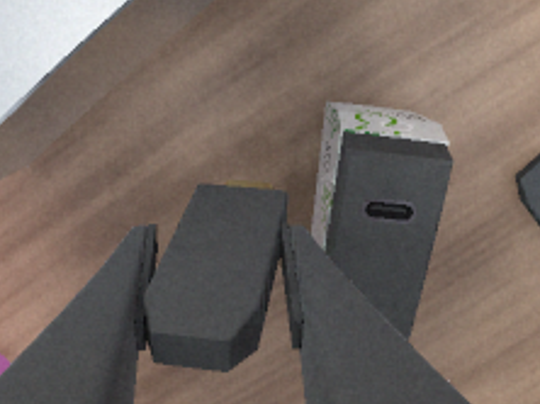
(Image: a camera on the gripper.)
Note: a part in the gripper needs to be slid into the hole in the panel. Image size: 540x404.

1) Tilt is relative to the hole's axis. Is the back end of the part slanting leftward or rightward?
It slants leftward.
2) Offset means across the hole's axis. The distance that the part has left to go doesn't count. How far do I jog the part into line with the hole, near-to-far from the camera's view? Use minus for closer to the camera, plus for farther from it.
+11 mm
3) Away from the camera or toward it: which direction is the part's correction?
Away from the camera.
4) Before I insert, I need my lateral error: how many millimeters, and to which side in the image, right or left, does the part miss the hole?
24 mm, left
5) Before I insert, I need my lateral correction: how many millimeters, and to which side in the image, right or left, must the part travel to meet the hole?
24 mm, right
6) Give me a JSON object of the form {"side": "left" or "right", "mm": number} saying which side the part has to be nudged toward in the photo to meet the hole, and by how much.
{"side": "right", "mm": 24}
